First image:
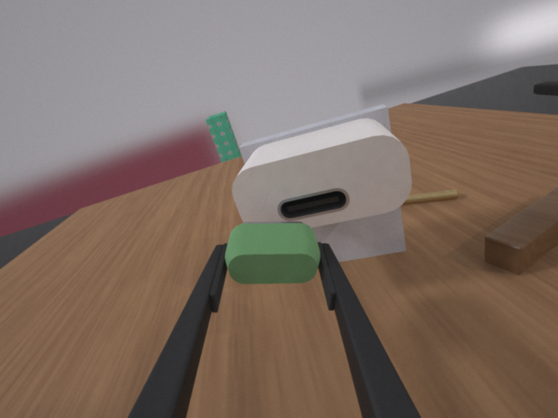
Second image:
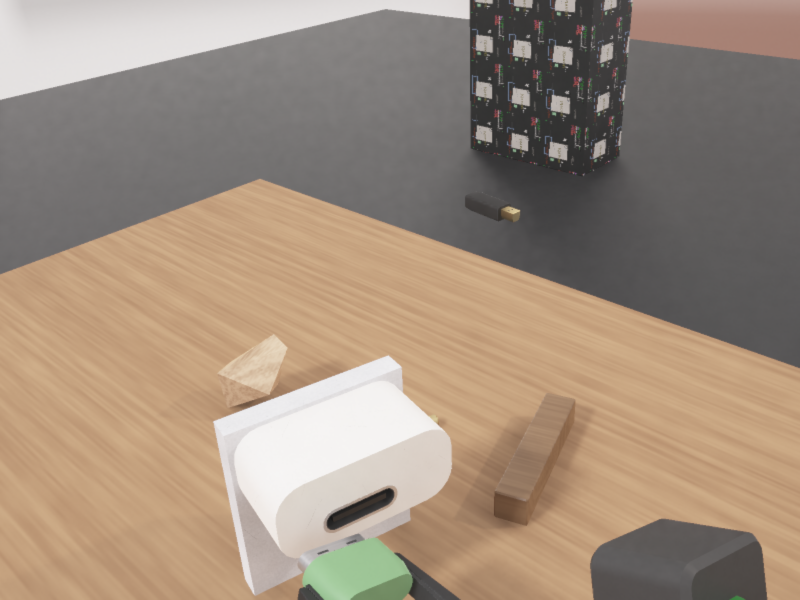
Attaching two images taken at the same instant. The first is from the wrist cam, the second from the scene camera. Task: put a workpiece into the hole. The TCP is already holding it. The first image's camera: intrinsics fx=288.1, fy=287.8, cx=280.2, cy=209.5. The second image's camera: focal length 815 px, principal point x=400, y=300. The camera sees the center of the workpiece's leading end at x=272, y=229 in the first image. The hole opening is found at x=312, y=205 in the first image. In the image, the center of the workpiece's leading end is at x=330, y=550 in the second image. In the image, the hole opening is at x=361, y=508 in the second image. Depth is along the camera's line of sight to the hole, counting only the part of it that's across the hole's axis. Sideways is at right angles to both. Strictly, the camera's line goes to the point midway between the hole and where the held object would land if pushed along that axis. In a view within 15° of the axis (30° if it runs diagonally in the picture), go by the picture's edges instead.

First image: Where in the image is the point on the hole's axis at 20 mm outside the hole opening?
x=312, y=231

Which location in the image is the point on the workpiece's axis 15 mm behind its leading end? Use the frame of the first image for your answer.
x=272, y=251

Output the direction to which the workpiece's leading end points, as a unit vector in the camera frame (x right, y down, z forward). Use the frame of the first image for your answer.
[-0.03, -0.42, 0.91]

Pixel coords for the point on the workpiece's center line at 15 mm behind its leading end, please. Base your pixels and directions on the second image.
x=358, y=578

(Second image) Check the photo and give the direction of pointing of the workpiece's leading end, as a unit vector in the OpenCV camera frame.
[-0.64, -0.36, 0.68]

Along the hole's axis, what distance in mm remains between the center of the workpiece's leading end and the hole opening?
8.4 mm

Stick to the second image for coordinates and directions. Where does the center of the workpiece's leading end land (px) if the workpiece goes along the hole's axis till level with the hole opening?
x=318, y=534

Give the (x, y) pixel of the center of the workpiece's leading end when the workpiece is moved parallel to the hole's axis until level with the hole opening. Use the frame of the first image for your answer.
x=275, y=218

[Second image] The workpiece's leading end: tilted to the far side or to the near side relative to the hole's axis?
Near side

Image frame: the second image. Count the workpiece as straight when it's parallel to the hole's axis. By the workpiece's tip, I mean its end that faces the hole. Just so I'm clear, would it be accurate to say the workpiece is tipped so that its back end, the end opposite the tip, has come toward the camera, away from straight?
No

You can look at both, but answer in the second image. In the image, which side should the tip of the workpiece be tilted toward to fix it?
Right

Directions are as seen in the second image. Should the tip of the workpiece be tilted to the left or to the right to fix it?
The tip should be tilted to the right.

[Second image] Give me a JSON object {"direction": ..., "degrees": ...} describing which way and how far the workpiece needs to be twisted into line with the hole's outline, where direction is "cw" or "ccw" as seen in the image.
{"direction": "ccw", "degrees": 16.6}

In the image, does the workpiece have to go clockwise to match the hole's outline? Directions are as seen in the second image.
No.

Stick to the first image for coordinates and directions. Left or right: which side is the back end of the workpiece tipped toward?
Right

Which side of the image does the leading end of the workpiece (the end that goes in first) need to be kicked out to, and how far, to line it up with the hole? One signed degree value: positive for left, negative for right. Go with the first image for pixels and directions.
-7.5°
